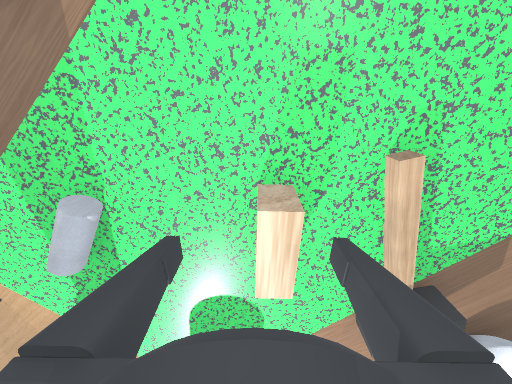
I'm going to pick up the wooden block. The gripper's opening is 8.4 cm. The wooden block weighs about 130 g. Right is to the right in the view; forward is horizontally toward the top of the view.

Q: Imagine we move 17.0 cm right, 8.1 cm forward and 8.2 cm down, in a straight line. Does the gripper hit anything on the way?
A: No
